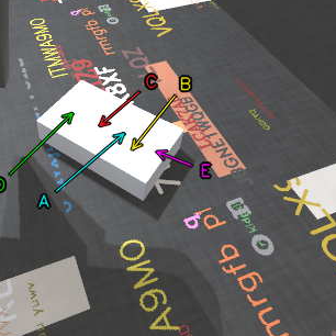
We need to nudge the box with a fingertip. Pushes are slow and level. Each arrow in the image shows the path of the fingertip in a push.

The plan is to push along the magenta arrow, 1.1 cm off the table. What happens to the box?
It slides along with almost no turn.
